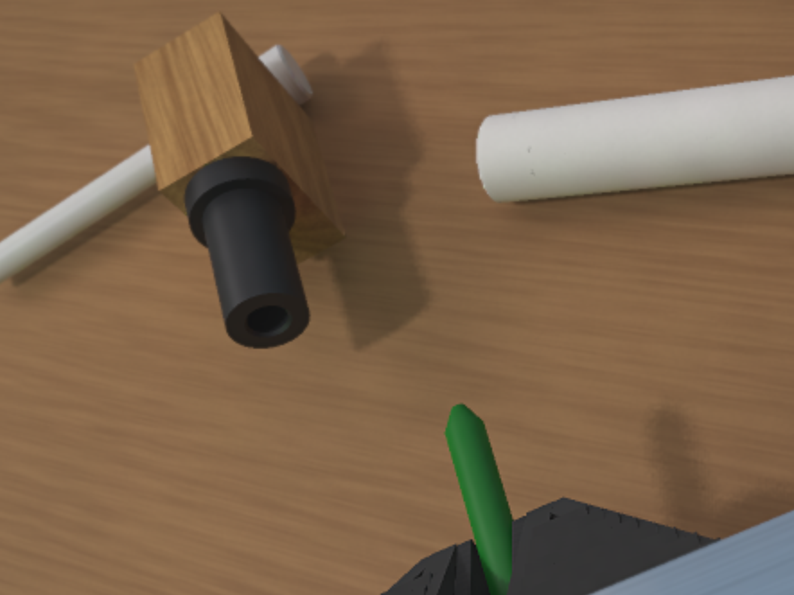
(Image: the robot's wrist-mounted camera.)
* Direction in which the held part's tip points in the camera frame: [-0.27, -0.88, 0.40]
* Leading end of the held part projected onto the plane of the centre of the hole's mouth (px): (389, 197)
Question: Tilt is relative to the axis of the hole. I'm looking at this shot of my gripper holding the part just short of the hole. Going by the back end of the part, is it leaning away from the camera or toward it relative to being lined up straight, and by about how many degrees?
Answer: Away from the camera, 5°
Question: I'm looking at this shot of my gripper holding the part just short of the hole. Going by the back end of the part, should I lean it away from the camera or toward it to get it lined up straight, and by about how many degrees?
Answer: Toward the camera, 5°
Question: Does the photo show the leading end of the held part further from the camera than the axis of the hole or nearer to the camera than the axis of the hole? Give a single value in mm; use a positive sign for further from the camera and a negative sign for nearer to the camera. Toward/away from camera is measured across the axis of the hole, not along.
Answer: -18.7
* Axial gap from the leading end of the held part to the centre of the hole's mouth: 35.5 mm
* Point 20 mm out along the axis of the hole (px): (294, 432)
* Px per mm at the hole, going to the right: 6.9
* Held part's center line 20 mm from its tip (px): (502, 558)
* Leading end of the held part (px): (458, 407)
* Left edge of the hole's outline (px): (248, 326)
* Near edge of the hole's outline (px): (263, 308)
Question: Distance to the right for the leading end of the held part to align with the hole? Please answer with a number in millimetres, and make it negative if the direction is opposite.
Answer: -21.0
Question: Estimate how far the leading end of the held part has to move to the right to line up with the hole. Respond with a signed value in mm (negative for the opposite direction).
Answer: -21.0
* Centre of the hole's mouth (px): (268, 321)
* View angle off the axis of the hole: 51°
